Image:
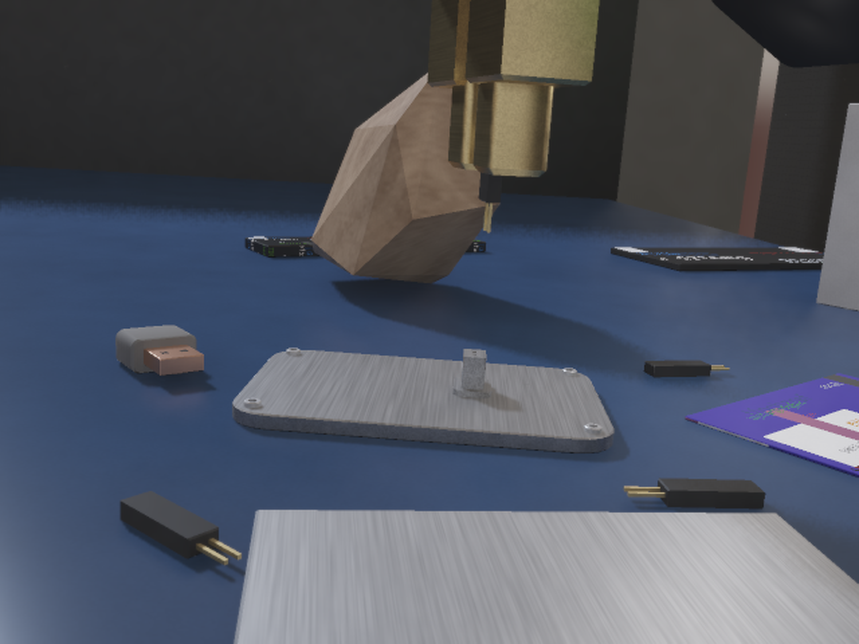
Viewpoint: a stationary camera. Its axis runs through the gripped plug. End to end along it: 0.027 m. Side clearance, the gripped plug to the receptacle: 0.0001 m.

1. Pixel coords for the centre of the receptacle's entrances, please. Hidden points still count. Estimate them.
[474, 353]
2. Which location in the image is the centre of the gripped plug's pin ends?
[486, 231]
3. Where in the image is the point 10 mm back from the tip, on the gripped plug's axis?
[490, 190]
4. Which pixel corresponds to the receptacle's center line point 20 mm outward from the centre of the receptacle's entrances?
[480, 276]
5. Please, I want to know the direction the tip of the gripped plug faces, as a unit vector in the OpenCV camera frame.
[-0.07, 0.96, 0.26]
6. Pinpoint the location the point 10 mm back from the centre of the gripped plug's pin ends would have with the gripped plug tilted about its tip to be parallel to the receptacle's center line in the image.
[489, 190]
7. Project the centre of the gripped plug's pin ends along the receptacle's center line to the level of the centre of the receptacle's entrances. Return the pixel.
[476, 353]
